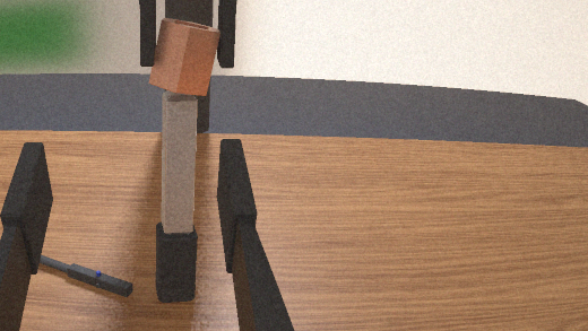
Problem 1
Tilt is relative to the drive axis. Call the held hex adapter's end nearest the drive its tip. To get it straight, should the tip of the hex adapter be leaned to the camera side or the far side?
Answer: Lean it 2° to the far side.

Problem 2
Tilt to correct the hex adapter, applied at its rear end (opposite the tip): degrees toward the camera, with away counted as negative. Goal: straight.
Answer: 2°

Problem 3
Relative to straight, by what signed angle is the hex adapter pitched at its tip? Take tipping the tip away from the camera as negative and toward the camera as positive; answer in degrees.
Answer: +2°

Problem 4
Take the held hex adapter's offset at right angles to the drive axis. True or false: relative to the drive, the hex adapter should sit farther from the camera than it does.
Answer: True

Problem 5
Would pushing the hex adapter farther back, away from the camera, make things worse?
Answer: No

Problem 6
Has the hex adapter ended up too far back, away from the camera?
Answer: No

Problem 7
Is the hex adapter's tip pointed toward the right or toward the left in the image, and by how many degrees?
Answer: Toward the left, 11°
